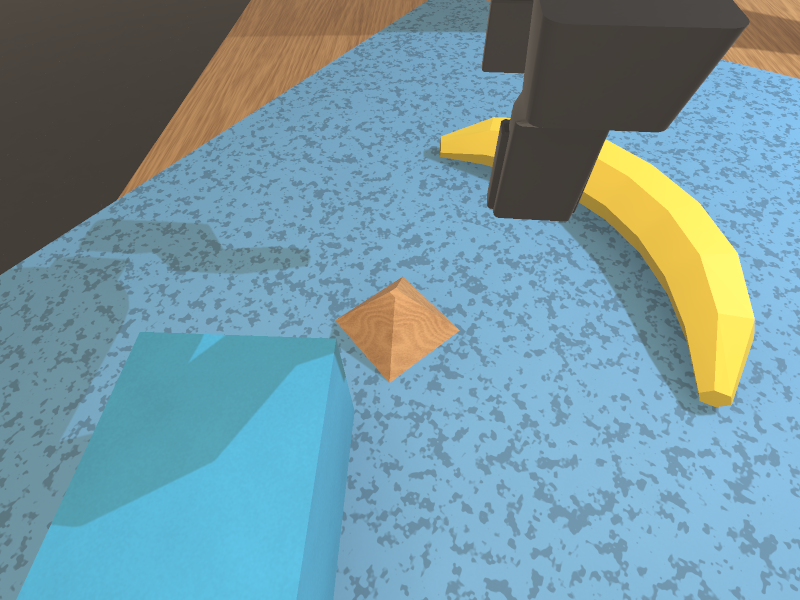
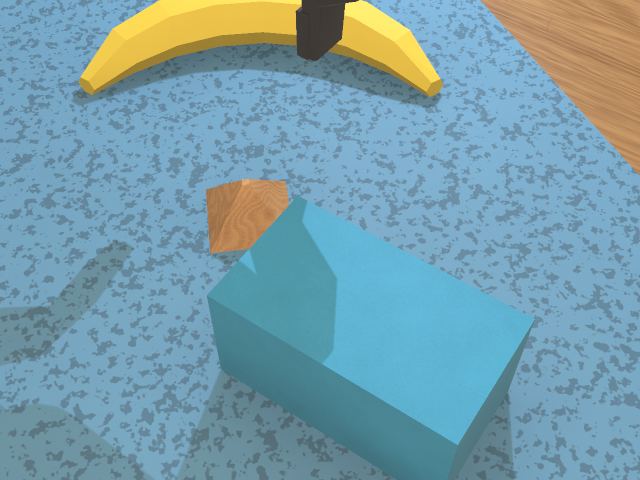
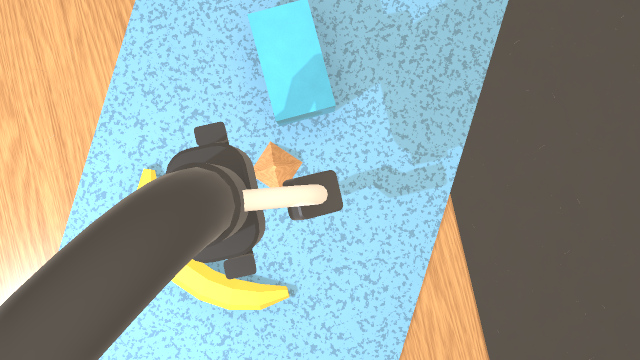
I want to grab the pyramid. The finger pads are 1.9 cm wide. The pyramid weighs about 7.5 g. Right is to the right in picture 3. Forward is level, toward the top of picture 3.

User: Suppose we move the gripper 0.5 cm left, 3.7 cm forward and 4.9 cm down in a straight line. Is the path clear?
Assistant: Yes
